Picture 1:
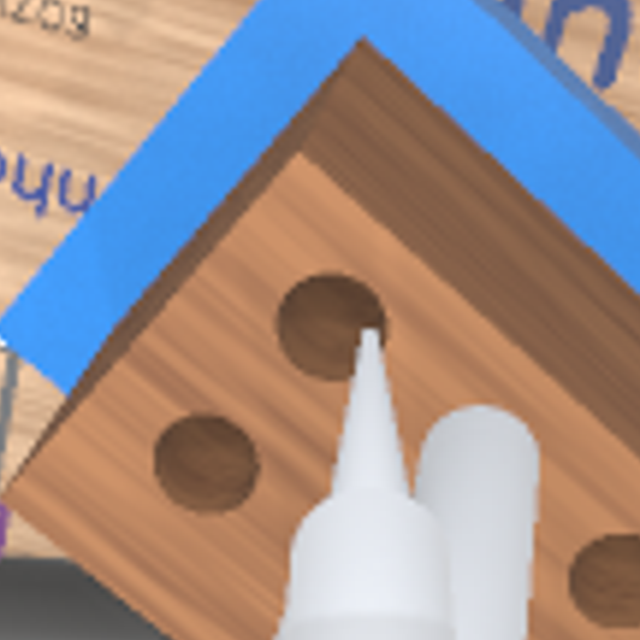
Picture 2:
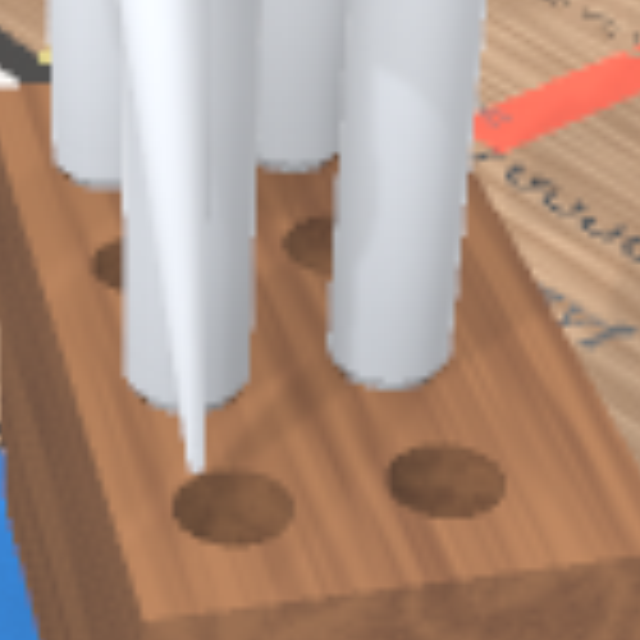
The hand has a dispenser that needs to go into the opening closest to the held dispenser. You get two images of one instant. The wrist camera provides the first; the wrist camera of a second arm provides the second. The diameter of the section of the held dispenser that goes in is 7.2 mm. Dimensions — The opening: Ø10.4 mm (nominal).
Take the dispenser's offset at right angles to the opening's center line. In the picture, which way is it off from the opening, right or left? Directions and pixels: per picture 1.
right
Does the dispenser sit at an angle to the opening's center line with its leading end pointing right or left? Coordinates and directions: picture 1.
left
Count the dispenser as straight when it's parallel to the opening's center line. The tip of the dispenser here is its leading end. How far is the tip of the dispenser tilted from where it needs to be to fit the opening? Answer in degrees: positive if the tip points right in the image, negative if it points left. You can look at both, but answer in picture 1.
-6°
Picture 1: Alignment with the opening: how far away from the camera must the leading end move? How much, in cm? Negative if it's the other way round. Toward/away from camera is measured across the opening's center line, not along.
0.1
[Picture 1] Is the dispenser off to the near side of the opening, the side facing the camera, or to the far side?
near
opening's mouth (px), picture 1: (331, 327)
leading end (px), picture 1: (370, 335)
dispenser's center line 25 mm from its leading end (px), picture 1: (370, 436)
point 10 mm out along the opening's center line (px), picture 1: (318, 362)
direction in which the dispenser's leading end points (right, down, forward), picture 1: [0.00, -0.51, 0.86]
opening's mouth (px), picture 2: (233, 507)
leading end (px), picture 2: (196, 467)
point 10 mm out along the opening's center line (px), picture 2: (236, 410)
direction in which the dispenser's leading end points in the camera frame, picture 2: [0.04, 0.76, 0.65]
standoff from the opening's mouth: 0.3 cm
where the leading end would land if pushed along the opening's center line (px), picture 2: (196, 491)
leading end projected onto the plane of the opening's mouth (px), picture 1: (372, 327)
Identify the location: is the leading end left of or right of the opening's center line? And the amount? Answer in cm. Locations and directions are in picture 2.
0.3 cm left
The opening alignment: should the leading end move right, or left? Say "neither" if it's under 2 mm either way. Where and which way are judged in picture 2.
right
